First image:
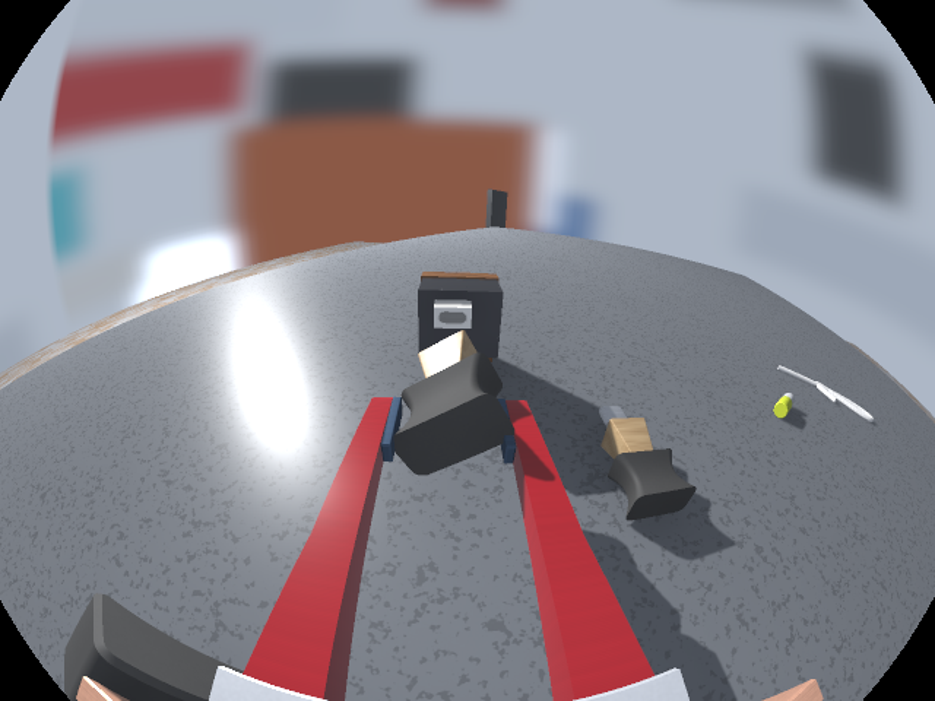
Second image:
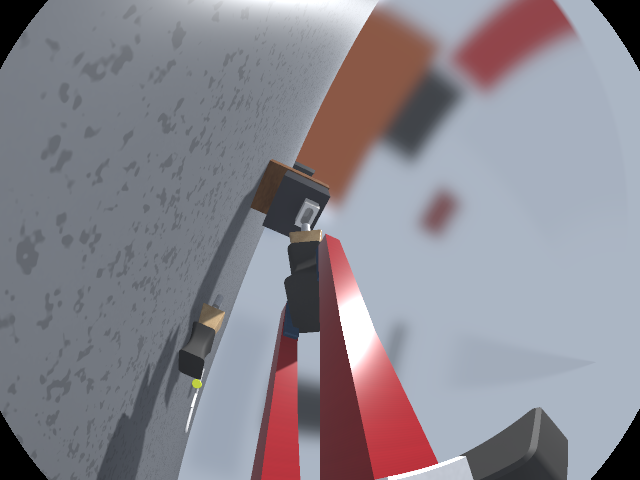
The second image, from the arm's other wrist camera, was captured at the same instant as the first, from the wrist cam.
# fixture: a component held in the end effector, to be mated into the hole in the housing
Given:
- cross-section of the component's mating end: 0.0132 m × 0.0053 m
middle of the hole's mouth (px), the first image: [452, 318]
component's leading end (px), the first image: [451, 341]
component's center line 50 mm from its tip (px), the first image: [451, 408]
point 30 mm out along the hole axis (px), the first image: [452, 343]
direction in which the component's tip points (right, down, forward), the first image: [-0.04, -0.40, 0.92]
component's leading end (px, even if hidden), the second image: [306, 232]
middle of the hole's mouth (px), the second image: [306, 216]
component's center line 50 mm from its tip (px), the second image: [308, 283]
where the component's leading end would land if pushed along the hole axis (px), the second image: [306, 216]
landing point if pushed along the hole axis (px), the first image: [452, 318]

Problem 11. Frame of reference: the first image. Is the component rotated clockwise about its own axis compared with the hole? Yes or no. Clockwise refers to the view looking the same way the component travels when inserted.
no

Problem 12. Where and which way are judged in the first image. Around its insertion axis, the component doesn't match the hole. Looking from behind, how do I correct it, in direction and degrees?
Clockwise by 30.6°

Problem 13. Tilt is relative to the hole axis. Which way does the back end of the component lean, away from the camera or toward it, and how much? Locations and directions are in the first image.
Toward the camera, 2.4 degrees.

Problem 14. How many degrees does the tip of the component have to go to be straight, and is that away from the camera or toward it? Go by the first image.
2.4°, toward the camera

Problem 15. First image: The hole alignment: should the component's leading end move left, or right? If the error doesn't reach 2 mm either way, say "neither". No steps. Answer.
neither

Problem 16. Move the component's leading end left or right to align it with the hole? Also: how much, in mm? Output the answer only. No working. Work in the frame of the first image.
right, 0.1 mm

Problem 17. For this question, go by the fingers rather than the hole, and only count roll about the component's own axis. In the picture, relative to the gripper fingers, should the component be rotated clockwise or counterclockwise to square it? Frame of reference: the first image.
It should be rotated clockwise.

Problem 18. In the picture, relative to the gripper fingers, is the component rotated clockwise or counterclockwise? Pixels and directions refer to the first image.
It's rotated counterclockwise.

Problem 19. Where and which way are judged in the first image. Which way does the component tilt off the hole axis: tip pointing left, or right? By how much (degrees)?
left, 0.1 degrees

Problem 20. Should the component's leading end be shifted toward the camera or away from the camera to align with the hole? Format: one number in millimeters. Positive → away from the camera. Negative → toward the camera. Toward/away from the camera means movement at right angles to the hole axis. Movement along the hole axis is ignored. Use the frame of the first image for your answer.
-0.1
